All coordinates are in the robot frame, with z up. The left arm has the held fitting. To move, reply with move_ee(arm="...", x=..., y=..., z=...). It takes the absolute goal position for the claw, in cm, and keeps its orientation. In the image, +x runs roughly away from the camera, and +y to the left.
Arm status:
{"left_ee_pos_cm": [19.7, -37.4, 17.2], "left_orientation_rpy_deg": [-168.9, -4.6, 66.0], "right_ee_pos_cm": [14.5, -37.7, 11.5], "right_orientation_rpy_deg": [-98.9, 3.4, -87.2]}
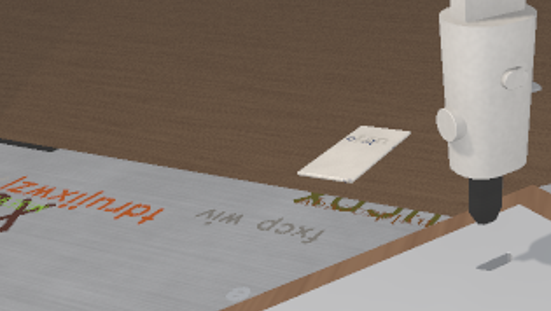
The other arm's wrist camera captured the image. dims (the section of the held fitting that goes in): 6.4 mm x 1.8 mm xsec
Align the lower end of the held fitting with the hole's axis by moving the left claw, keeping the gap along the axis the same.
move_ee(arm="left", x=19.8, y=-37.5, z=17.2)
